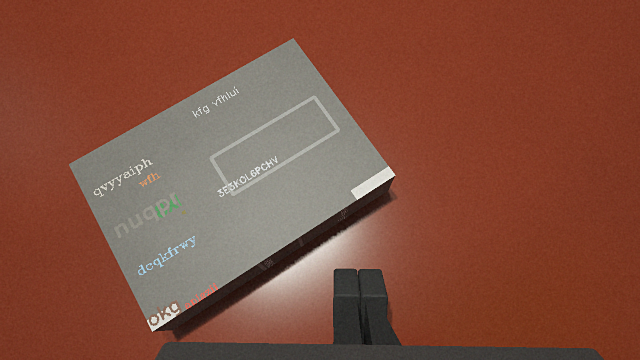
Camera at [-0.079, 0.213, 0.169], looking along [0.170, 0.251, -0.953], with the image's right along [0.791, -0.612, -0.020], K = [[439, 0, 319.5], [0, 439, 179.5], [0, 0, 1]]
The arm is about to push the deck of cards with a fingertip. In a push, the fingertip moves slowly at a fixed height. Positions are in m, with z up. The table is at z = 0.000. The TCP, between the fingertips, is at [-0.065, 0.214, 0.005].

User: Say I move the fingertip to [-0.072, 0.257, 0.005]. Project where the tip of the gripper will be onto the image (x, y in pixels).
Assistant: [271, 213]

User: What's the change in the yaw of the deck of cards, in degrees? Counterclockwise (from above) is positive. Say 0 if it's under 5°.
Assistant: 0
